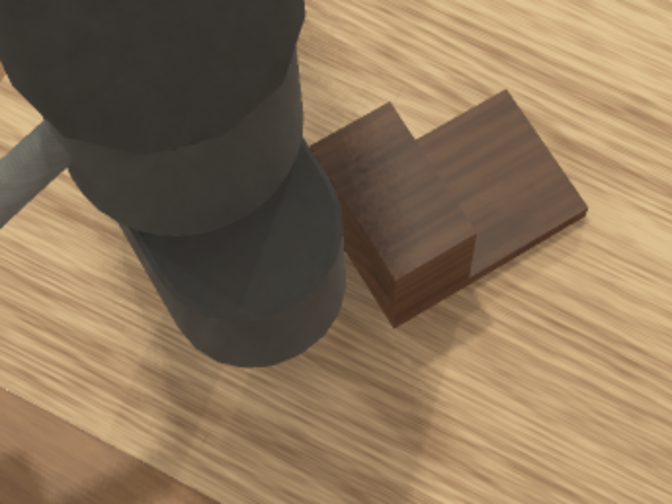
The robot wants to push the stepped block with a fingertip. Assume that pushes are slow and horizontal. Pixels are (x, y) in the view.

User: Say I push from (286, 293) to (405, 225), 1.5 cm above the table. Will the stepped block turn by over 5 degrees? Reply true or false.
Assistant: false
